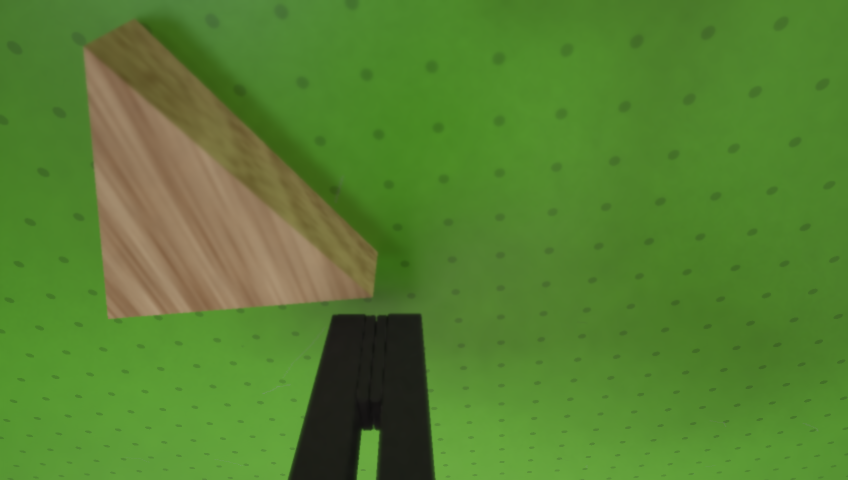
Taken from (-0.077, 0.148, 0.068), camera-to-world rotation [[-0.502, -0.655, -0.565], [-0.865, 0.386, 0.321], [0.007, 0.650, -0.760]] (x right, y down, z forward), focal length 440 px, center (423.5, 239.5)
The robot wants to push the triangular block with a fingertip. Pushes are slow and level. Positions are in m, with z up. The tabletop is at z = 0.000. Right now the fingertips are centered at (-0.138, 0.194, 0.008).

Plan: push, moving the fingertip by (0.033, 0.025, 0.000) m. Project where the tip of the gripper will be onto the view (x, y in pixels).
(172, 278)

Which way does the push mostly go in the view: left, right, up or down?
left

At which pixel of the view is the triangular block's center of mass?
(213, 222)

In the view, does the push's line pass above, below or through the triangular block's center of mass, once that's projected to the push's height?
Below it

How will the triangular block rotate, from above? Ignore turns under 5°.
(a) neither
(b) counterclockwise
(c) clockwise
c
